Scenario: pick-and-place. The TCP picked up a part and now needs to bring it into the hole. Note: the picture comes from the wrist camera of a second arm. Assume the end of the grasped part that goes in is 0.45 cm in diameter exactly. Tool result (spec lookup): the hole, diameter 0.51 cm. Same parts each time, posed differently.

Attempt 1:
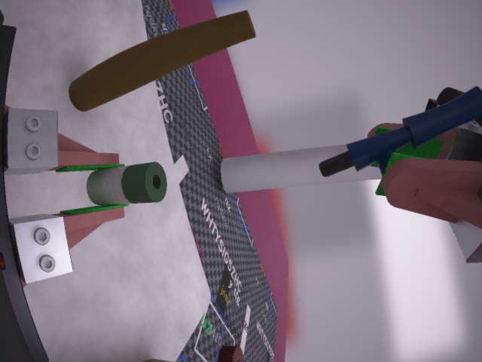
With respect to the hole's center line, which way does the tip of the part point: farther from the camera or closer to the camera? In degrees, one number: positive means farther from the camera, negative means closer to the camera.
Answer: 12
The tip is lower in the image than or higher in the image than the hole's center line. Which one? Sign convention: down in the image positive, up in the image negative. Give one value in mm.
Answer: 1.3
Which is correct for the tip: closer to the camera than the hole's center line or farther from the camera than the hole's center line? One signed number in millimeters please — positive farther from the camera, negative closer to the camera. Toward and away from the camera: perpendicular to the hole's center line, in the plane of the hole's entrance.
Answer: -3.8
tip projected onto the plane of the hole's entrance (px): [151, 186]
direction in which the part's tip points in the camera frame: [-0.82, 0.36, 0.44]
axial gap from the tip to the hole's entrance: 53.9 mm

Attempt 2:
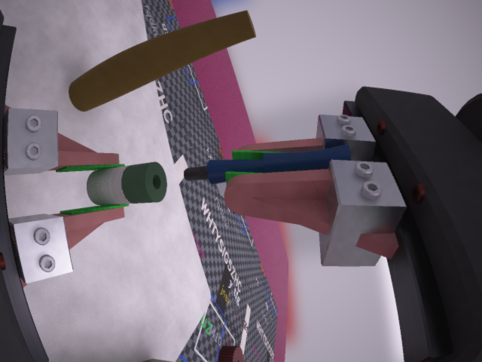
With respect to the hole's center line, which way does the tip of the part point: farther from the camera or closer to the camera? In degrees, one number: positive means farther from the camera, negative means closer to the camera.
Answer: 0
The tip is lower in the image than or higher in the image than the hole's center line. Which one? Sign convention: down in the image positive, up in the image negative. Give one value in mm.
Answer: -1.4
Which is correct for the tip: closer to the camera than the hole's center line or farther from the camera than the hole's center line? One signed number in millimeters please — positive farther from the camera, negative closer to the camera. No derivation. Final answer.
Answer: 1.9
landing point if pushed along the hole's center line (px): [159, 177]
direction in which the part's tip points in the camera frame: [-0.96, 0.09, 0.27]
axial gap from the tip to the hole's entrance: 10.6 mm

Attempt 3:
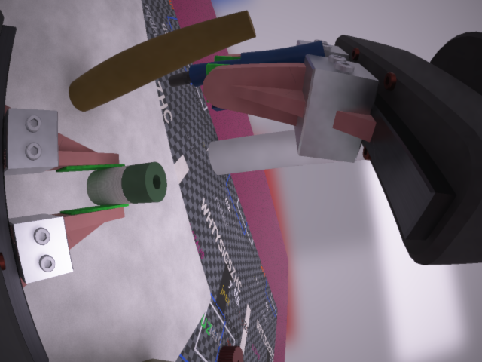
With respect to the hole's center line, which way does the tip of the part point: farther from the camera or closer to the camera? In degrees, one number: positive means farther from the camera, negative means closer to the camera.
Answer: 2
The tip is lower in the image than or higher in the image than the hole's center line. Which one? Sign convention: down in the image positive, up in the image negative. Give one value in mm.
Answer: -33.7
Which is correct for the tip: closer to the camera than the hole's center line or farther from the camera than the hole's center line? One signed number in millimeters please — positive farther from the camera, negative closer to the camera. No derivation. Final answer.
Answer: 9.1
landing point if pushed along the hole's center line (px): [153, 86]
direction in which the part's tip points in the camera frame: [-0.95, 0.08, 0.30]
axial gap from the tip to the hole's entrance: 7.5 mm

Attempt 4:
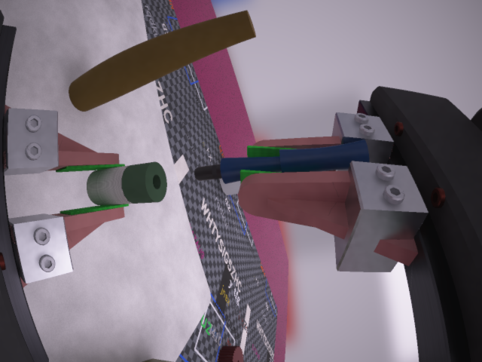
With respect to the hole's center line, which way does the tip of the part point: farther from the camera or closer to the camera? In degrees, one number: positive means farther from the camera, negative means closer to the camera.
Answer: -2
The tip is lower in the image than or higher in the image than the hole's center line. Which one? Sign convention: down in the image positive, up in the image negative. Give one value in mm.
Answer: -1.2
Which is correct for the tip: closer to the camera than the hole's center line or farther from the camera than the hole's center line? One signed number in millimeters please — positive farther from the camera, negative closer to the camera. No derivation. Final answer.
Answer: -1.0
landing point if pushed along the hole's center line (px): [155, 178]
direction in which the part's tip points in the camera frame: [-0.97, 0.11, 0.24]
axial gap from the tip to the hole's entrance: 15.8 mm

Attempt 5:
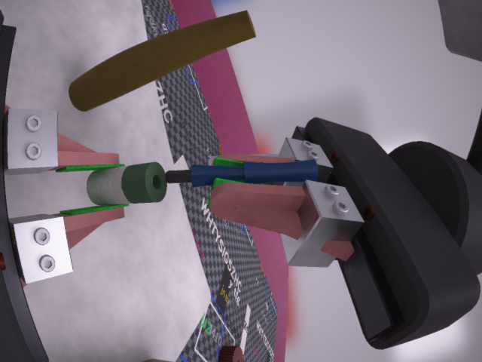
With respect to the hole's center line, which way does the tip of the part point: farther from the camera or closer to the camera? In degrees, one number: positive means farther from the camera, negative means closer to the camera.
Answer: -18
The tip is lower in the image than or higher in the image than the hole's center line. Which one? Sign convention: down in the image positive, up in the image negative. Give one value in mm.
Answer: -1.3
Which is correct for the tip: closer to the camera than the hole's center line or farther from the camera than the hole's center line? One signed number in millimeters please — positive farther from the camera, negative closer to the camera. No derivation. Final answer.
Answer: 1.8
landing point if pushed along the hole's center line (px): [159, 177]
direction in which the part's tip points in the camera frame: [-1.00, 0.04, -0.05]
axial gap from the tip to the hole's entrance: 3.0 mm

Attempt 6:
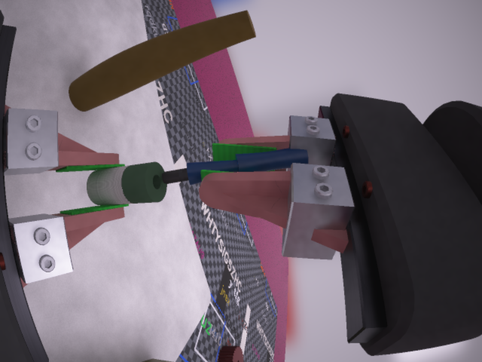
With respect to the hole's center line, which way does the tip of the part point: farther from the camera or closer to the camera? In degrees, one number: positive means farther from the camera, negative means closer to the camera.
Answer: -21
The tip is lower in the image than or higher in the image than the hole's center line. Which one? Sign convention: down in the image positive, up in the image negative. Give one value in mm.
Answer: -1.1
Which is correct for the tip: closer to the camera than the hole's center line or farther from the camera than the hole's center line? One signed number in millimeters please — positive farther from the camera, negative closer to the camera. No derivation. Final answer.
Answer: 3.2
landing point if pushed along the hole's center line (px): [161, 178]
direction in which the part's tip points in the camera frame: [-0.98, 0.16, -0.09]
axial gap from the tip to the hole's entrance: 0.8 mm

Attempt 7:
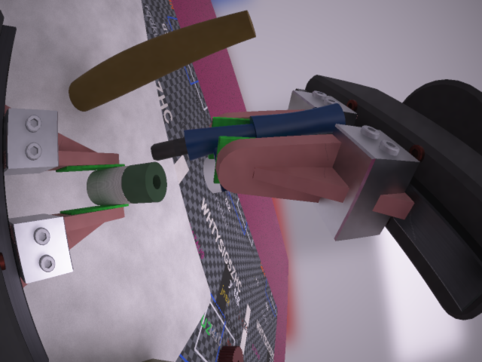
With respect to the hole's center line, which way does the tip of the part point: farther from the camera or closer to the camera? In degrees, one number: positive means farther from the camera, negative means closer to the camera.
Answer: -21
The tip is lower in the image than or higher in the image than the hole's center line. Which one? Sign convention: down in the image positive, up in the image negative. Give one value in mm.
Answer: -8.6
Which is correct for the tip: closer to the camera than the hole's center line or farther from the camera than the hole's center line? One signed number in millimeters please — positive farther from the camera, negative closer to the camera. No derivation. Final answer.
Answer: -19.5
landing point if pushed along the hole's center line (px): [117, 158]
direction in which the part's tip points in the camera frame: [-0.97, 0.21, -0.09]
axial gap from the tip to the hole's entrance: 12.2 mm
